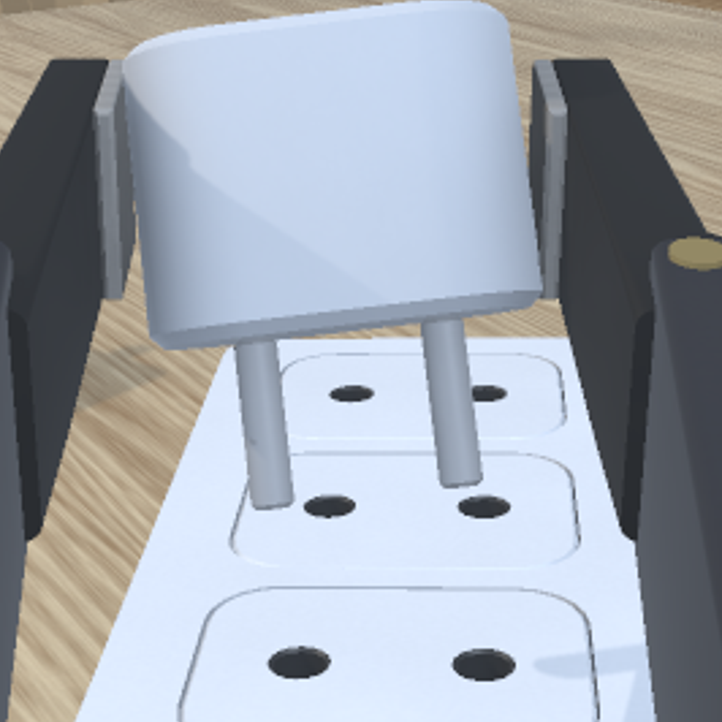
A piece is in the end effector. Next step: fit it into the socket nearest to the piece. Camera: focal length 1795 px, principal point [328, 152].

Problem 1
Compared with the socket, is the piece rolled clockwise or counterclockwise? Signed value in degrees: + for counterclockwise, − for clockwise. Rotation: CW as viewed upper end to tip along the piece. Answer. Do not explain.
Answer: 5
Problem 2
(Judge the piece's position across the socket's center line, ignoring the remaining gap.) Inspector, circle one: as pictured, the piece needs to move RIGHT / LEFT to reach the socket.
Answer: Right
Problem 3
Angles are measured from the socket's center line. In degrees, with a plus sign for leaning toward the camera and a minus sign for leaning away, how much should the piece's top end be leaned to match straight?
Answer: +21°
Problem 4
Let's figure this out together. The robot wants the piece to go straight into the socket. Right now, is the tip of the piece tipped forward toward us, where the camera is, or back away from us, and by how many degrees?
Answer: Forward toward us, 21 degrees.
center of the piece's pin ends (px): [367, 497]
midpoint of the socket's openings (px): [391, 663]
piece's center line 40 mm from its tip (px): [321, 105]
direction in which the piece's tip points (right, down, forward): [0.12, 0.98, -0.13]
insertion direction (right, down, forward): [0.04, 0.97, 0.24]
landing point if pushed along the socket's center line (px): [373, 666]
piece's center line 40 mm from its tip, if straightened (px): [354, 107]
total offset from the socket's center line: 0.0019 m
